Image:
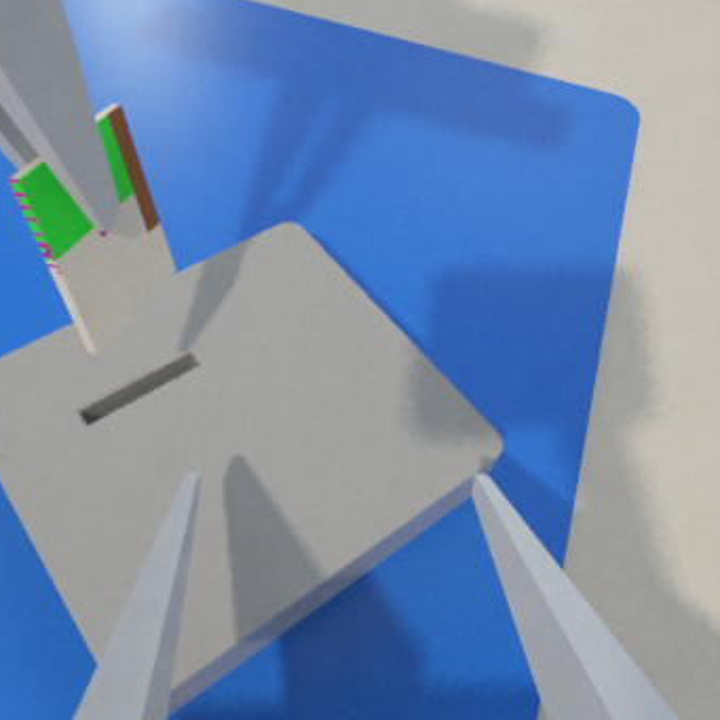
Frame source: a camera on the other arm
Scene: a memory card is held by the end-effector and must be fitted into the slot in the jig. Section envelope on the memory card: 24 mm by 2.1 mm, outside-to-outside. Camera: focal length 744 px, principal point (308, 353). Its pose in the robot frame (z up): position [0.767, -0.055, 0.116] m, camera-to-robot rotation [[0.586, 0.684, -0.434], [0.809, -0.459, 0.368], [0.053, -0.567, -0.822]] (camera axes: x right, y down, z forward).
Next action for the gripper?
Tilt the memory card's top 7° right and 18° towards the camera, pivoting on its lower end. Twist it 30° clockwise, as seen from its top. Move the memory card 2.2 mm left and 1.3 mm away from the camera. Then guide it straight in.

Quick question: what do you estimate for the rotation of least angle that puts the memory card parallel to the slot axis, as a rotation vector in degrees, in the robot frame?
[-1, 19, 0]

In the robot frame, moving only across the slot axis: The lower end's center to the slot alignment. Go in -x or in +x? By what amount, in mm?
1.9 mm -x

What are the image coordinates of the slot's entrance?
(141, 386)

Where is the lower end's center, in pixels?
(134, 310)

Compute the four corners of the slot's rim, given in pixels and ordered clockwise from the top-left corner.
(78, 410), (190, 350), (200, 363), (87, 424)

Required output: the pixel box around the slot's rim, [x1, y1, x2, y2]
[78, 350, 200, 424]

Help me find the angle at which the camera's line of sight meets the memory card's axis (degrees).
57

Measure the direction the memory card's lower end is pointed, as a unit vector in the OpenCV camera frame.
[0.16, 0.75, 0.65]

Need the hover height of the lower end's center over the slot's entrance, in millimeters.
26.1

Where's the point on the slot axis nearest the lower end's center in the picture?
(121, 306)

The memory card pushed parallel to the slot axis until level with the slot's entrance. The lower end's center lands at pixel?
(152, 388)
